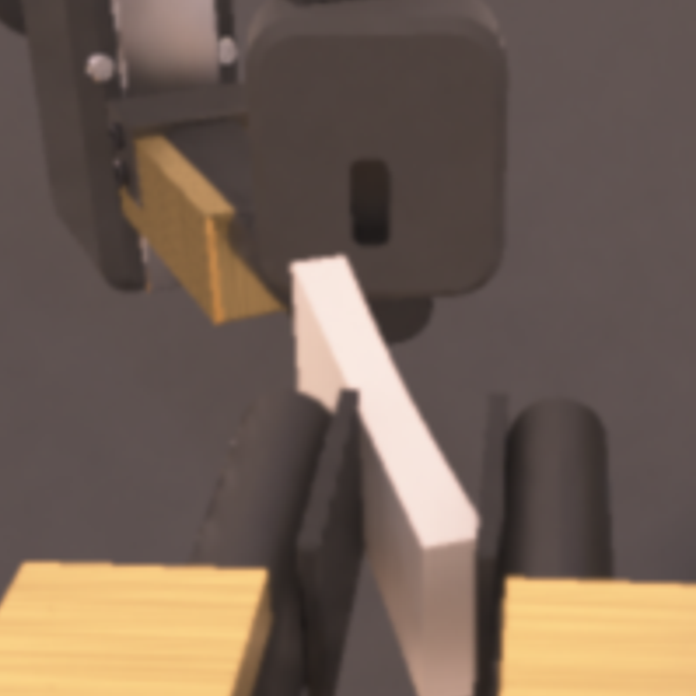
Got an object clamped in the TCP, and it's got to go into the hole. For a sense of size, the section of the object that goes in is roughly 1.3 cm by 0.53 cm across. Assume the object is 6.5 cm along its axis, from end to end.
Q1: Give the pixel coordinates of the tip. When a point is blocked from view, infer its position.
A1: (309, 308)
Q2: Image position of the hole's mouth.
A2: (370, 203)
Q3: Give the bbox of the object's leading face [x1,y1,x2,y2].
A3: [294, 276, 324, 340]
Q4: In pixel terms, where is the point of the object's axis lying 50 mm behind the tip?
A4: (413, 534)
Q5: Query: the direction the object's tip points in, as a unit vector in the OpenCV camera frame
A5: [-0.32, -0.59, 0.74]
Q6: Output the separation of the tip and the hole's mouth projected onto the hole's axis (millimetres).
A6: 25.0 mm
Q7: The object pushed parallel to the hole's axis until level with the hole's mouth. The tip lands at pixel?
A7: (312, 233)
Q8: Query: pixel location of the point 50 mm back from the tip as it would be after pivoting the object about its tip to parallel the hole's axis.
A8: (301, 517)
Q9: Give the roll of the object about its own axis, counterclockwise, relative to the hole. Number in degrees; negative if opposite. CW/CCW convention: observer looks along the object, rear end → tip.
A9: 0
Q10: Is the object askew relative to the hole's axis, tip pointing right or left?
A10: Left
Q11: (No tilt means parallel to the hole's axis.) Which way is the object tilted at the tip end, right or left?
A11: Left
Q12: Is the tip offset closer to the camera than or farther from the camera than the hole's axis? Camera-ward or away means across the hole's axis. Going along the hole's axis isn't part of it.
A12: Farther
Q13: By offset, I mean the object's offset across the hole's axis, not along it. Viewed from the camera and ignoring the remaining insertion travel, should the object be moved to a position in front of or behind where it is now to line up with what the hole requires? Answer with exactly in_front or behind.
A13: in_front
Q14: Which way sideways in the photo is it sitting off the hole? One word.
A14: left
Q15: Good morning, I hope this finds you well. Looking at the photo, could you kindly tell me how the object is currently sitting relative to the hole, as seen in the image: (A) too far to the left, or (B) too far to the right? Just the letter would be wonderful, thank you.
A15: A
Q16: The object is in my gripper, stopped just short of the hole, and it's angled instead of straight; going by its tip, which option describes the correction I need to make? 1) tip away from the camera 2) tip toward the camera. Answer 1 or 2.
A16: 1
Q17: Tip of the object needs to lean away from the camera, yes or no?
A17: Yes
